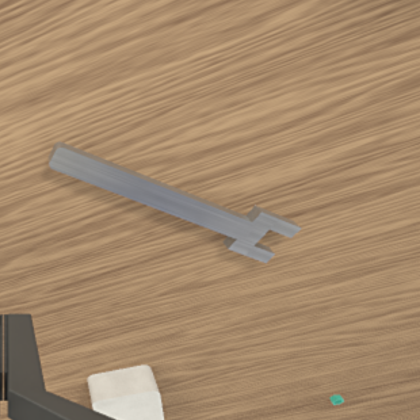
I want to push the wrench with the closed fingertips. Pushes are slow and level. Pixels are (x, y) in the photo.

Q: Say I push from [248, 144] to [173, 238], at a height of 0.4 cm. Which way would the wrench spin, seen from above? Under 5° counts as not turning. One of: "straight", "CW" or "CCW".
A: CW
